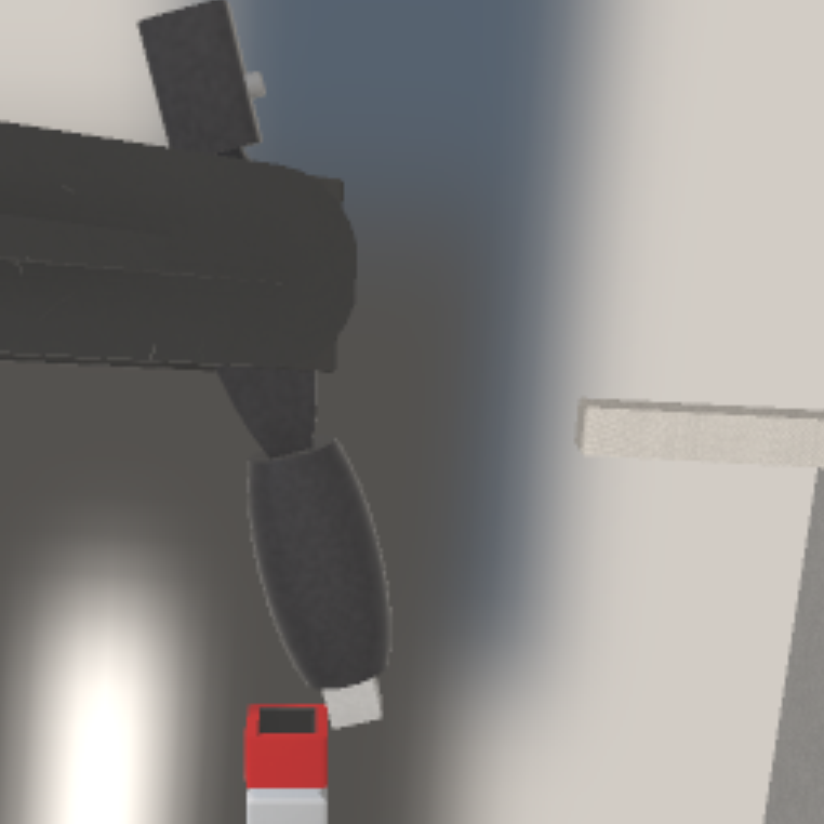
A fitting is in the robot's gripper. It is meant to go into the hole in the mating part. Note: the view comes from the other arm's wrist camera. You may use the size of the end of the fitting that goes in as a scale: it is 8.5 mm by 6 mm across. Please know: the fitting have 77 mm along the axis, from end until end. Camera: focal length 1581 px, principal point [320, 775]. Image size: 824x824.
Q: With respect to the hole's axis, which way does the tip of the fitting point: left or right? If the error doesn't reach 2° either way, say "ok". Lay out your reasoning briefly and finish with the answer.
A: Tip at [357, 712]
50 mm back along its center line: [251, 285]
If it were straight, that would be at [359, 272]
The difference has a component of 108.0 px left
At about 9.29 px/mm, that's 108.0 / 9.29 = 11.6 mm
Its rear end leans asin(11.6 / 50) = 13° that way, so its tip points right
So: Right
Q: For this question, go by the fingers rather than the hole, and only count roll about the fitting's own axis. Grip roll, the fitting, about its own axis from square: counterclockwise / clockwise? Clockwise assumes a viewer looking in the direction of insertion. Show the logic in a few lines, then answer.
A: Across its tip, its midline runs from [334, 717] to [380, 707]
Square in the fingers, that would run from [337, 720] to [376, 703]
So it's rolled about 31° clockwise
So: Clockwise
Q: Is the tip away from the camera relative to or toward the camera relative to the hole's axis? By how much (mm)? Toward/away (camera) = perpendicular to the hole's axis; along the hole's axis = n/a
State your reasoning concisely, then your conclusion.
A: Tip at [357, 712], hole at [287, 720]
Gap along the axis ≈ 0.8 mm
Pushed straight in, it lands at [357, 719]
Its miss has a component of 1.4 px away from the camera
Scale that way ≈ 2.76 px/mm
Offset = 1.4 / 2.76 = 0.5 mm
So: Away, 0.5 mm
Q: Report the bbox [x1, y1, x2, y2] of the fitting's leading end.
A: [333, 696, 381, 729]
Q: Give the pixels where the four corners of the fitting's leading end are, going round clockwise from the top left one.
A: [334, 706], [379, 696], [381, 718], [333, 729]
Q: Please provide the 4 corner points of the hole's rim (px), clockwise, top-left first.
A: [262, 708], [313, 708], [313, 733], [259, 733]
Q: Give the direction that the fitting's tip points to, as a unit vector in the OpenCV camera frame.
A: [0.24, 0.91, 0.35]
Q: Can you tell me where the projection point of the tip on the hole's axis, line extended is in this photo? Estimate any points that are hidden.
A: [287, 713]
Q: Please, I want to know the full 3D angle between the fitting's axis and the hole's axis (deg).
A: 13°
